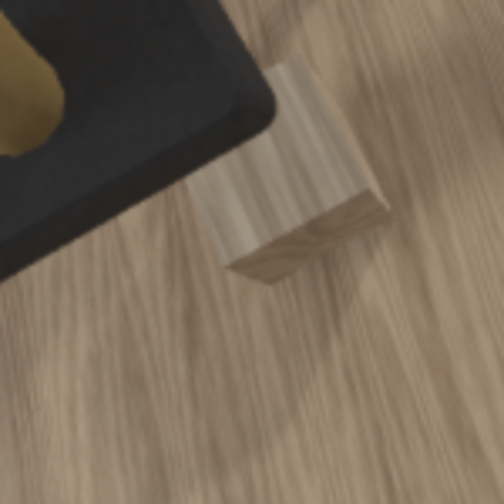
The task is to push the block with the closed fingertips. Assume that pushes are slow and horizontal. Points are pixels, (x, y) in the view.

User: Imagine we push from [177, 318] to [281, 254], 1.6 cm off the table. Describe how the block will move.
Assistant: It slides, and turns counterclockwise by about 25° (seen from above).
